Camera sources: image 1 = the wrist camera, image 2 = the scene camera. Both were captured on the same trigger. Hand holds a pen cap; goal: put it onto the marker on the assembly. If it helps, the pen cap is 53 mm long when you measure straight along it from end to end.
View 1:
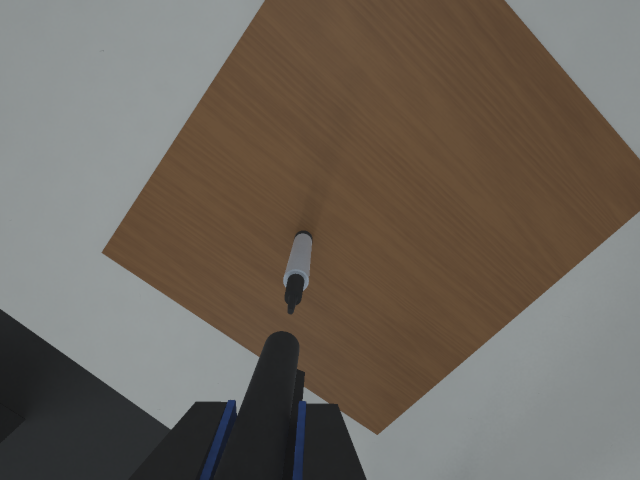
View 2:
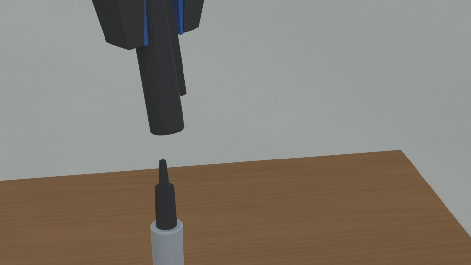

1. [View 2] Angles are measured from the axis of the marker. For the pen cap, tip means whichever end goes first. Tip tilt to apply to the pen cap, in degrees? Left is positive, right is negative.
+6°

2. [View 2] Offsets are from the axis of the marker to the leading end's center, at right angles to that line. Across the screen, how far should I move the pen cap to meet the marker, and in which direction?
2 mm to the left

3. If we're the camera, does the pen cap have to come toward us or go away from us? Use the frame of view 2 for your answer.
away from us

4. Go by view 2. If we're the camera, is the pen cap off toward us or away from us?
toward us

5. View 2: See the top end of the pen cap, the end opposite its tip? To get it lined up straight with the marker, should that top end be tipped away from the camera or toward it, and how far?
Toward the camera, 7 degrees.
